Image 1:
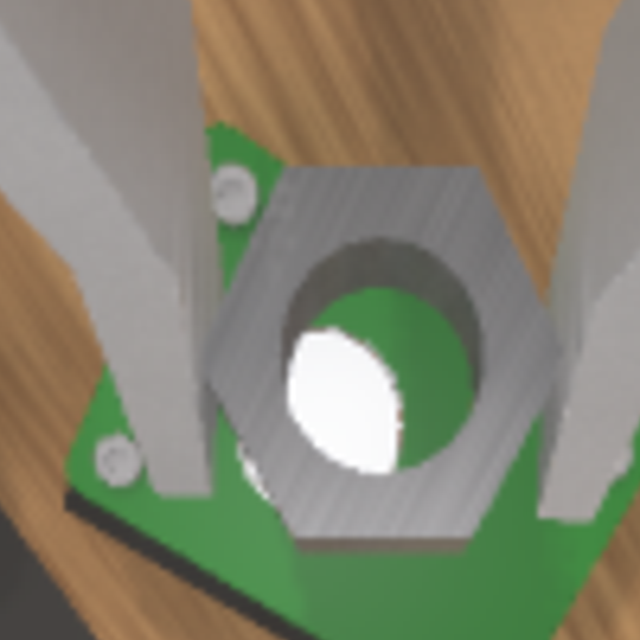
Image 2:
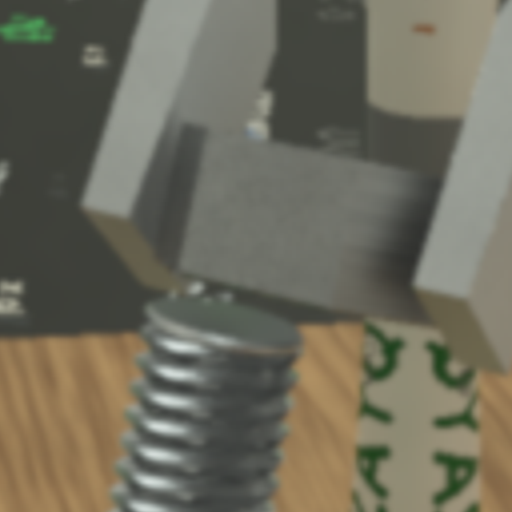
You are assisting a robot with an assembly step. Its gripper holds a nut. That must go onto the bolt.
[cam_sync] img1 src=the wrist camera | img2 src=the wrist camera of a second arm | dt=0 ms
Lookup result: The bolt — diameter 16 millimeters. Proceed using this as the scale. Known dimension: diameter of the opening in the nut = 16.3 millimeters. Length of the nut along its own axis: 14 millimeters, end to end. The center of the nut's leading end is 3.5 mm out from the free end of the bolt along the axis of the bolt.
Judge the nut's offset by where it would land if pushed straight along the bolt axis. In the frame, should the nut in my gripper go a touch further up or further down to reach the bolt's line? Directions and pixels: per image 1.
down
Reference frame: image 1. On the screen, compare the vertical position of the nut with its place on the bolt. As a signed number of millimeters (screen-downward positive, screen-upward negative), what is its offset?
-2 mm
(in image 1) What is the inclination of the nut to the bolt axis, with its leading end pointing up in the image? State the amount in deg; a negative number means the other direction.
-9
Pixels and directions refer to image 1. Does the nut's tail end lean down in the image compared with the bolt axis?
no
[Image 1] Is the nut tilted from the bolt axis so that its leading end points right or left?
right
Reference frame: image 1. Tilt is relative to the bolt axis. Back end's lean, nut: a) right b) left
b
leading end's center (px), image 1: [380, 395]
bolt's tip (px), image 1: [319, 425]
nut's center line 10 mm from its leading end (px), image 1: [381, 368]
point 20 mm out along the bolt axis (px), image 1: [320, 421]
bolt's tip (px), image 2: [225, 319]
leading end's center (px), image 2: [293, 294]
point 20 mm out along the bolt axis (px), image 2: [264, 113]
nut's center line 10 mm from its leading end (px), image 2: [315, 189]
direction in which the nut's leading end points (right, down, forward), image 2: [-0.21, 0.96, -0.19]
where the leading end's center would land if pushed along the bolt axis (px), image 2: [287, 330]
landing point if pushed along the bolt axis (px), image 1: [378, 396]
